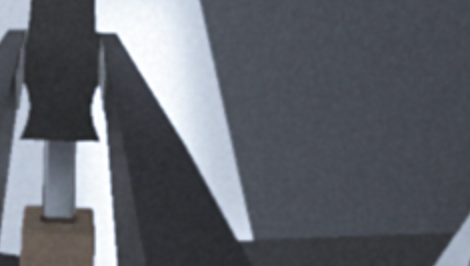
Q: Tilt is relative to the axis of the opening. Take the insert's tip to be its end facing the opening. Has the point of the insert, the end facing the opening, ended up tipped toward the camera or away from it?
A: Toward the camera

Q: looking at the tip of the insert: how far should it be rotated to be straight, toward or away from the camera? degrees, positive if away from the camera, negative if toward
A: +14°
